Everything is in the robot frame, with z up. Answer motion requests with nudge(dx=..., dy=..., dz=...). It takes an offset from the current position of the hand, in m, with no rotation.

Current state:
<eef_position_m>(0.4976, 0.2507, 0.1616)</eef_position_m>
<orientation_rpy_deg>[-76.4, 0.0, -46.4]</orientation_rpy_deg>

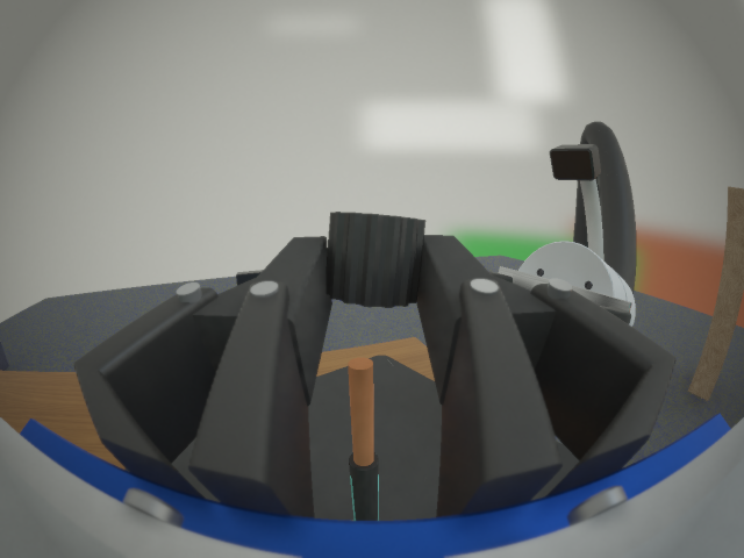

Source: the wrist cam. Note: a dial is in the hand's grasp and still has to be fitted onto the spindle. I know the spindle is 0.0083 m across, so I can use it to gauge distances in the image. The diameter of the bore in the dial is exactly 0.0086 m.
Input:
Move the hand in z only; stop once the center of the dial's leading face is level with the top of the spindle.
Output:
nudge(dx=0.0000, dy=0.0000, dz=-0.0262)
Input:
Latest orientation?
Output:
[-76.4, 0.0, -46.4]
